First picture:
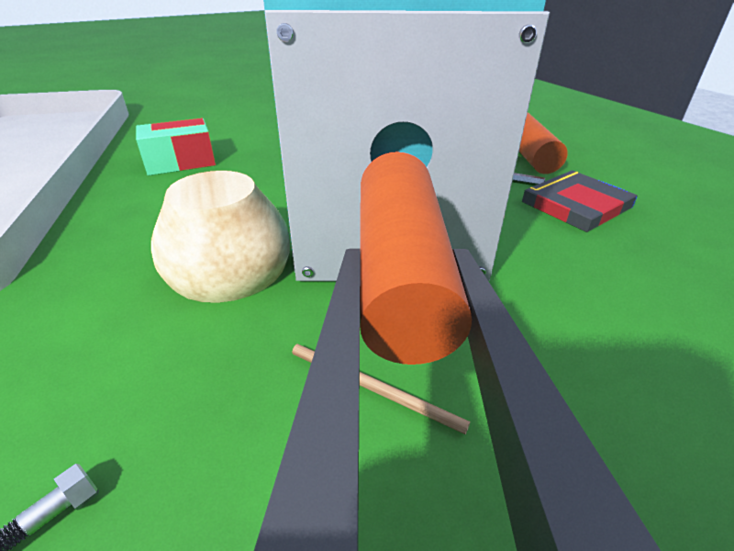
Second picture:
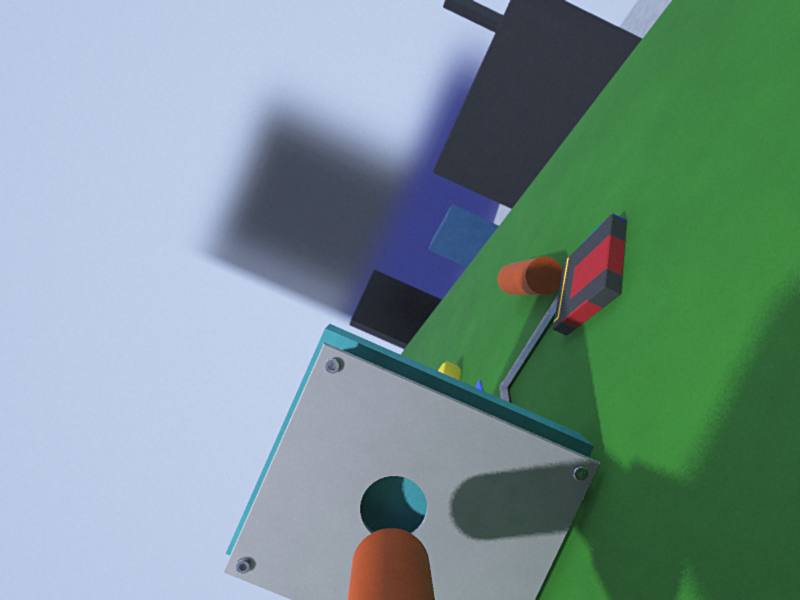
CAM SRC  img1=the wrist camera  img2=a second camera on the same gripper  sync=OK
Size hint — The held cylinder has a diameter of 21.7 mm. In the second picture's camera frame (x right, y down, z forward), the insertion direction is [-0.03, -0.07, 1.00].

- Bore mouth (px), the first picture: (401, 153)
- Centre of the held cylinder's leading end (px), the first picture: (395, 186)
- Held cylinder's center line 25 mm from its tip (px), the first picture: (401, 228)
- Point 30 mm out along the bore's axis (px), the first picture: (408, 192)
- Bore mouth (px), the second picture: (393, 508)
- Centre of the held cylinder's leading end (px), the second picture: (390, 566)
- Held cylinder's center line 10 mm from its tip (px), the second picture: (391, 589)
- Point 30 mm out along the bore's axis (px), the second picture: (395, 564)
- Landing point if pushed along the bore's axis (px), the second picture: (390, 518)
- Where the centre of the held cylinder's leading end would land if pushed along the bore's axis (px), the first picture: (391, 154)

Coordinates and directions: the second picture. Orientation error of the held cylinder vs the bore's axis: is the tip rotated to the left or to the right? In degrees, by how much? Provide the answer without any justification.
0°

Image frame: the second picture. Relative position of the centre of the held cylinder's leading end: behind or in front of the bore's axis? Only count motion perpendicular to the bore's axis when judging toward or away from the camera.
Behind

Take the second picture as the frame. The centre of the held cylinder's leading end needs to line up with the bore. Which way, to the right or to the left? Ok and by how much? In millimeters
Right, 1 mm

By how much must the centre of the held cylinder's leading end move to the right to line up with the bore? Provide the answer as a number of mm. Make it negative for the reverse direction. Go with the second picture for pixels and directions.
+1

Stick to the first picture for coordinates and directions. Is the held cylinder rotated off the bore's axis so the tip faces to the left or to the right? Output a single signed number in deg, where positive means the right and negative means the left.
0
